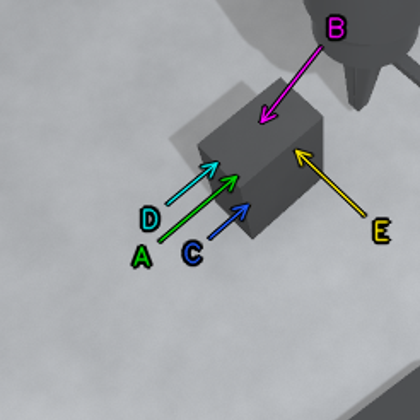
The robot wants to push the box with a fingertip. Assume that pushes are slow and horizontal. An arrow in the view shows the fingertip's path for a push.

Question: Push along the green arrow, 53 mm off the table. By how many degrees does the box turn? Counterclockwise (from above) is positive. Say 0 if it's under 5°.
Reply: 0
